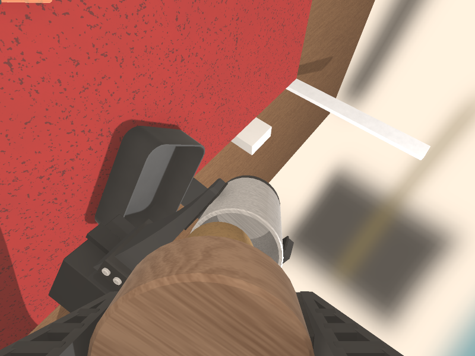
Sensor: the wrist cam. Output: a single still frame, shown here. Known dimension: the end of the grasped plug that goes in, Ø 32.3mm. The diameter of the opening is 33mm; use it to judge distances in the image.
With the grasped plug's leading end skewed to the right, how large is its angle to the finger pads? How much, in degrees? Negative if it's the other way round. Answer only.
0
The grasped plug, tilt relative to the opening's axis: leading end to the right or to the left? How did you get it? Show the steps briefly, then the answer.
Leading end at x=218, y=254
30 mm back along its center line: x=209, y=319
If it were straight, that would be at x=193, y=318
The difference has a component of 15.3 px to the right
At about 3.99 px/mm, that's 15.3 / 3.99 = 3.8 mm
Its rear end leans asin(3.8 / 30) = 7° that way, so its leading end points to the left
So: left
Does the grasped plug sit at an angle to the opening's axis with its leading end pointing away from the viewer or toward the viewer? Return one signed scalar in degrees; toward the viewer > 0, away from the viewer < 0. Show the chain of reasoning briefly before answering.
Leading end at x=218, y=254
30 mm back along its center line: x=209, y=319
If it were straight, that would be at x=193, y=318
The difference has a component of 3.8 px toward the viewer
At about 3.22 px/mm, that's 3.8 / 3.22 = 1.2 mm
Its rear end leans asin(1.2 / 30) = 2° that way, so its leading end points away from the viewer
So: -2
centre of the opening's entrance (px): x=233, y=254
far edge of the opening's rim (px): x=221, y=290
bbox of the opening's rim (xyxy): [190, 213, 278, 292]
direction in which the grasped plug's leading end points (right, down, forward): [0.00, -0.24, 0.97]
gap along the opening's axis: 1.9 mm
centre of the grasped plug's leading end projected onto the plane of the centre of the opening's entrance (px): x=219, y=252
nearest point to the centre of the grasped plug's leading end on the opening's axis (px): x=233, y=257
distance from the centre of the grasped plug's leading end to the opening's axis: 5.4 mm
